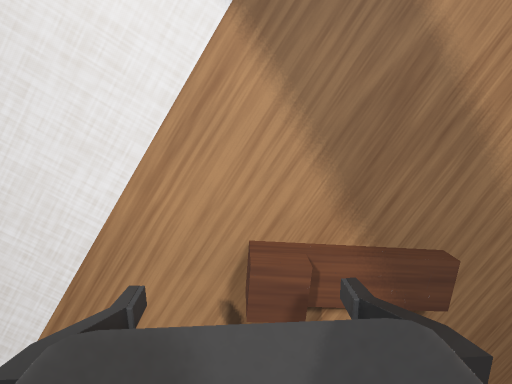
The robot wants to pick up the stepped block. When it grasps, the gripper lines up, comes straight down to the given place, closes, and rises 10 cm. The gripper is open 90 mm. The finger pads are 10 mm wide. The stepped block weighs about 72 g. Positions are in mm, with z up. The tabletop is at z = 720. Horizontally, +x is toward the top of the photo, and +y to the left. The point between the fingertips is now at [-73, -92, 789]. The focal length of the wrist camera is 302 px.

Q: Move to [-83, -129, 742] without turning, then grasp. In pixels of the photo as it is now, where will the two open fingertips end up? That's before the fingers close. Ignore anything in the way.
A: [230, 264] and [371, 259]

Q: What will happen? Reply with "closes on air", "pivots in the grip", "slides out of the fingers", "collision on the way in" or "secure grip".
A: secure grip

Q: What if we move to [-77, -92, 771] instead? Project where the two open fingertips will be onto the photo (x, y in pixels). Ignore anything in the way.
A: [156, 282] and [327, 276]

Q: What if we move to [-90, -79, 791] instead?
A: [120, 329] and [311, 321]
